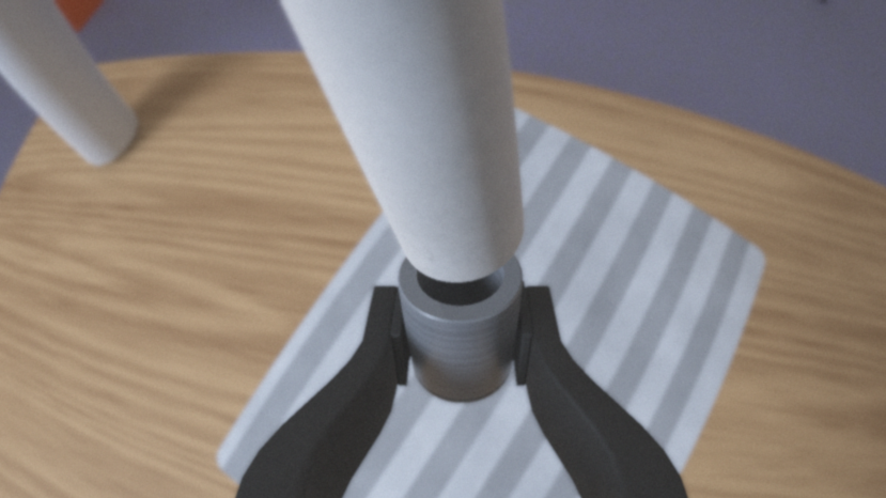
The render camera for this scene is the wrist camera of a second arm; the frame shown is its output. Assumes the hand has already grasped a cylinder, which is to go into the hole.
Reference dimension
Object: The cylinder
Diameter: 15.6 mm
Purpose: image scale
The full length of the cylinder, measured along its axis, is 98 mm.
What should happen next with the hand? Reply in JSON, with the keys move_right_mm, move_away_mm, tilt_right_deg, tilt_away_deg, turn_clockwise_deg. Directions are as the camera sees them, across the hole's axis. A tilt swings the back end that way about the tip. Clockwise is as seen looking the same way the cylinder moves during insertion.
{"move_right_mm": -0.3, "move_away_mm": 15.0, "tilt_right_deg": 8, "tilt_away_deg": 15, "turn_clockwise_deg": 0}
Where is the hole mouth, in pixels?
(460, 272)
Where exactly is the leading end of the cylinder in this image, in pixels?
(461, 226)
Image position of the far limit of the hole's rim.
(459, 242)
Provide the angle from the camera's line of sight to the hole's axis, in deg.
44
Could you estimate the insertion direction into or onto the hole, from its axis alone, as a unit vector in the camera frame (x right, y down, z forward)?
[0.01, 0.64, 0.77]
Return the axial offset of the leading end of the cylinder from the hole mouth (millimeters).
23.7
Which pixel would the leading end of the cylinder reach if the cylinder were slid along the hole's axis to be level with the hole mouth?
(463, 339)
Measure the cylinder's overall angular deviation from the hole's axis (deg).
17
